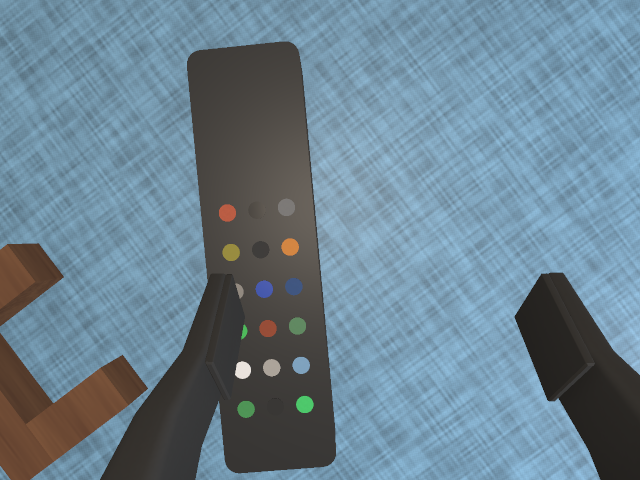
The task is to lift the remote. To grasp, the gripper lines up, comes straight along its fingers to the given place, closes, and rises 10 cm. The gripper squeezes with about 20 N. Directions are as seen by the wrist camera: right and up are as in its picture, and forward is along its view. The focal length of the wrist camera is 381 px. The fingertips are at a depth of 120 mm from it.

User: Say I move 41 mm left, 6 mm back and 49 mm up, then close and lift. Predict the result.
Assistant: The fingers miss it, and close on air.
